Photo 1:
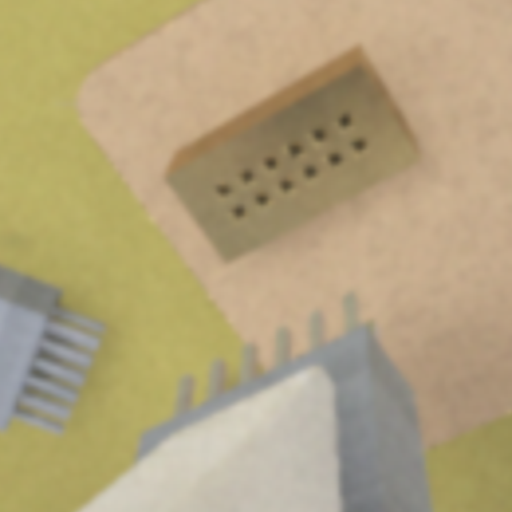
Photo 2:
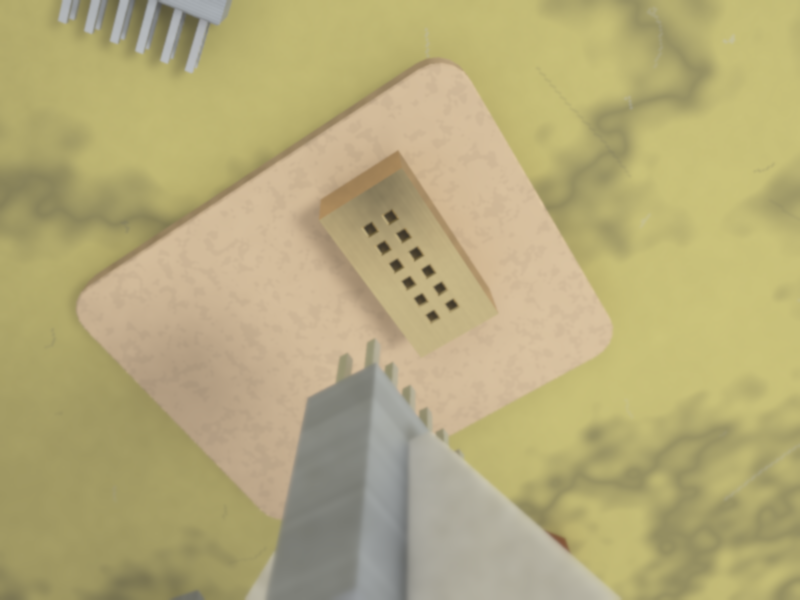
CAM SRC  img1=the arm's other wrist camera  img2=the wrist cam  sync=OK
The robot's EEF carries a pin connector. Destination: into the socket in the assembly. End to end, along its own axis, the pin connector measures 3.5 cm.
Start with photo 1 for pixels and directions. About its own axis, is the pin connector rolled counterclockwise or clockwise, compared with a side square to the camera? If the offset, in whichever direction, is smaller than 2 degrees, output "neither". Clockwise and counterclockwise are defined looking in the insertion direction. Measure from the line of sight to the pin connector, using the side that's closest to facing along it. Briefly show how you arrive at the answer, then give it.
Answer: Across its tip, its midline runs from (194, 393) to (366, 309)
Square to the camera, that would run from (175, 348) to (379, 356)
So it's rolled about 34° counterclockwise
Final answer: Counterclockwise

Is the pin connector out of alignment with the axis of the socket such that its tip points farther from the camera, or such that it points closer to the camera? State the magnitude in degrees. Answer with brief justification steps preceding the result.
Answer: If it were straight, the pin connector would be seen about 34° from end-on
It's seen about 38° from end-on
Its rear end leans 38 - 34 = 4° farther from the camera, so its tip points closer to the camera
Final answer: 4 degrees closer

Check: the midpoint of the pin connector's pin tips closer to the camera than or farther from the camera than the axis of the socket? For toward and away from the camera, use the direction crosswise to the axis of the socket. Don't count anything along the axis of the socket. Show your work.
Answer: Photo 1: tip at (277, 352), socket at (290, 169)
Photo 2: tip at (403, 407), socket at (412, 268)
Let g be the gap along the axis, d the offset away from photo 1's camera, and s the offset to the right in photo 1
s ≈ 0.9 mm
In photo 1 it looks 16.7 mm out along the axis: 0.39 g + 0.92 d - 0.01 s = 16.7
In photo 2 it looks 15.0 mm out along the axis: 0.43 g - 0.23 d + 0.87 s = 15.0
Solving: g = 34.9 mm, d = 3.4 mm
Final answer: Farther
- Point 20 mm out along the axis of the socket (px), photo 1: (281, 243)
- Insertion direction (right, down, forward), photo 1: [0.06, -0.41, 0.91]
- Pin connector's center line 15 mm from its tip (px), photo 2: (400, 505)
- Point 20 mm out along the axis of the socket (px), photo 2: (423, 335)
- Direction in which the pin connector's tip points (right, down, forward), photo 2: [0.02, -0.49, 0.87]
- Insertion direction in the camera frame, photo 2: [-0.06, -0.45, 0.89]
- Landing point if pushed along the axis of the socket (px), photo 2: (388, 272)
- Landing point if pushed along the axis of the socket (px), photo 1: (294, 195)
